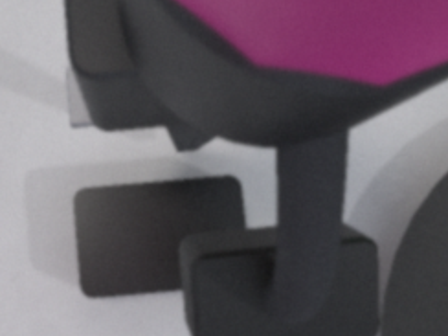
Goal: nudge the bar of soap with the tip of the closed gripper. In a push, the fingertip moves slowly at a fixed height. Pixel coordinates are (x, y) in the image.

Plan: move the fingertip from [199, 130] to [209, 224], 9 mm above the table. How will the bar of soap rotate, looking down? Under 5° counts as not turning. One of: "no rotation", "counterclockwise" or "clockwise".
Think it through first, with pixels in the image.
In the image, it goes mostly down.
The center of mass is at [160, 236].
The push's line passes right of the center of mass.
Pushing down, right of the center of mass, turns it clockwise.
Answer: clockwise
